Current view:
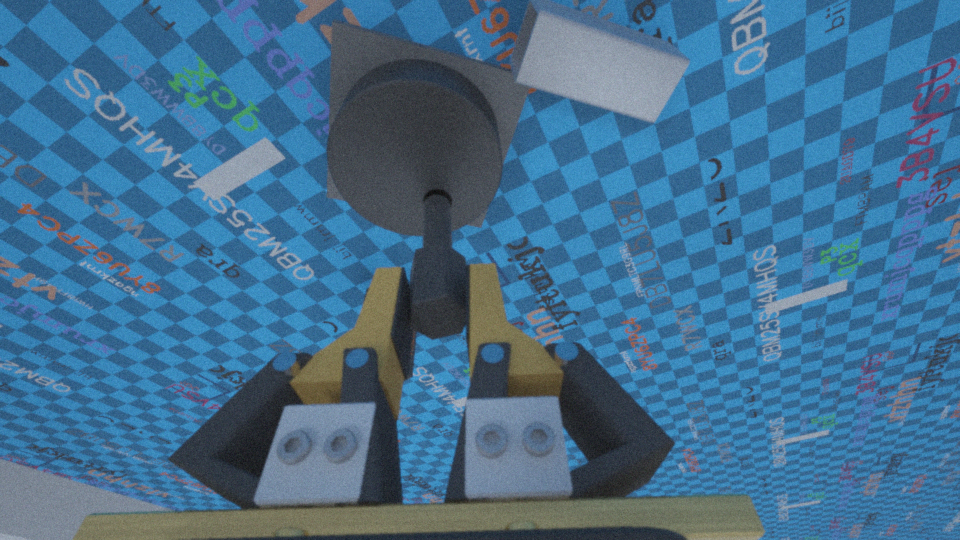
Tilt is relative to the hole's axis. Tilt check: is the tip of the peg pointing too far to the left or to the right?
left

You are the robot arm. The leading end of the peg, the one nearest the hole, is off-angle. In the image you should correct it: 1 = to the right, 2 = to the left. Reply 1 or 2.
1

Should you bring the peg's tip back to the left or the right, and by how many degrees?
The right, 2.5°

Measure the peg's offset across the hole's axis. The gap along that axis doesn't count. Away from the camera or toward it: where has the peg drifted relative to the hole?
Away from it

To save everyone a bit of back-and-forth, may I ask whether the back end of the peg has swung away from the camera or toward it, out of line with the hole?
Toward

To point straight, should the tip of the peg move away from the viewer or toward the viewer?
toward

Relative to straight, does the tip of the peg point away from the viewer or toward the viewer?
away
